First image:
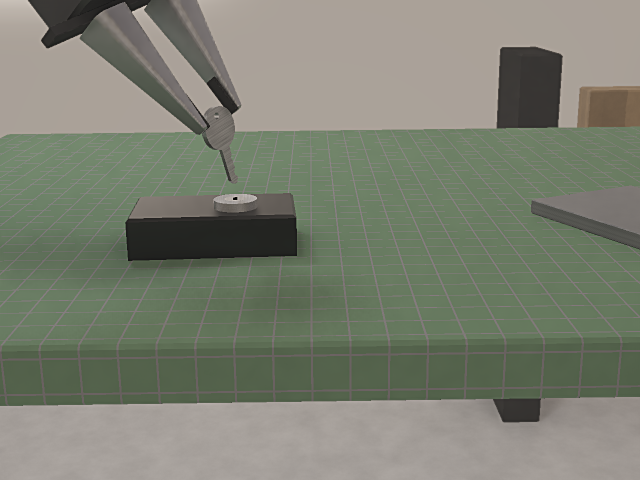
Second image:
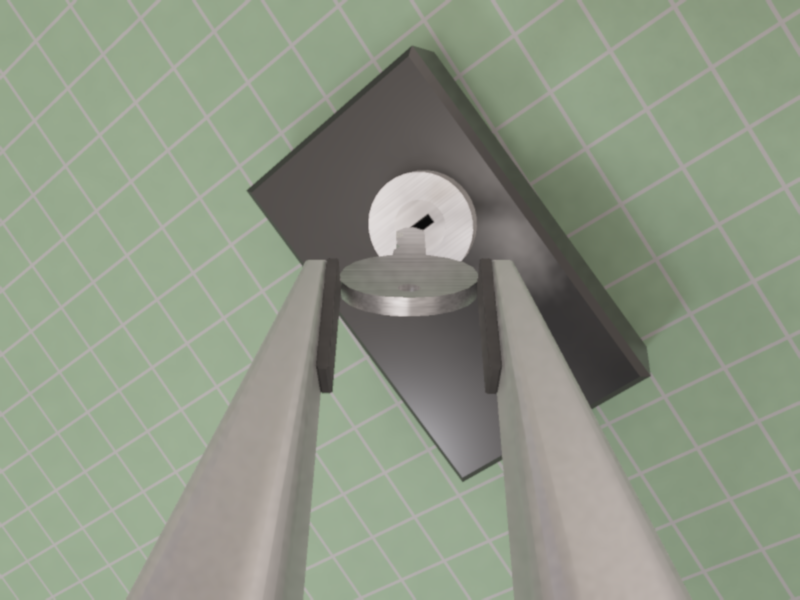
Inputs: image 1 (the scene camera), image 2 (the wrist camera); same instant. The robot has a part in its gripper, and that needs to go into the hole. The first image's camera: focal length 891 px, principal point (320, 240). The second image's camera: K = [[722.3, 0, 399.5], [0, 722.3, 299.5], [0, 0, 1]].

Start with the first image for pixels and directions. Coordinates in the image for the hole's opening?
(235, 198)

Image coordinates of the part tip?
(234, 182)

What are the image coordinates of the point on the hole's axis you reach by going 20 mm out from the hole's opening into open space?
(234, 166)

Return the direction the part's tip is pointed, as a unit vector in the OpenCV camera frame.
[0.23, 0.88, 0.42]

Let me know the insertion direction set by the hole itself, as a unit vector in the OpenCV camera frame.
[0.01, 0.96, 0.28]

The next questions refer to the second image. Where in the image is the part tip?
(409, 232)

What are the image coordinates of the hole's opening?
(419, 226)

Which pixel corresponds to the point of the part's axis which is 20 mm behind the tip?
(409, 257)

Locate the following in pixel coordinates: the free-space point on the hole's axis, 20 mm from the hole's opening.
(397, 240)

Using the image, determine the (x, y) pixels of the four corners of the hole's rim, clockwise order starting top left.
(404, 230), (428, 213), (434, 222), (411, 239)

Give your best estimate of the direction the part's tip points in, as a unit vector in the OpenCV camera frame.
[0.01, -0.35, 0.94]

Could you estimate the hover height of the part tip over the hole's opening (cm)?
0.98

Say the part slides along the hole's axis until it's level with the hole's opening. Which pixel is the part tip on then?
(419, 226)

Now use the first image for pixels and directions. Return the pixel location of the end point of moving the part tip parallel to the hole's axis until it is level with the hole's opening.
(235, 198)

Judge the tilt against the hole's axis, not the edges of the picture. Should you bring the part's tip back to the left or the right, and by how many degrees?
The left, 14°

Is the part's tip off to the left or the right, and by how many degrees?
The right, 14°

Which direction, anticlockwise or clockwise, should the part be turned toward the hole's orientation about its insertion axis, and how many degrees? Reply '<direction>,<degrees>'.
anticlockwise,39

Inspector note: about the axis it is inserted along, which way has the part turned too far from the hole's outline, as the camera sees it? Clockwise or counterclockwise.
clockwise

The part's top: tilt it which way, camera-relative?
Away from the camera.

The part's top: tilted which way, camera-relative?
Toward the camera.
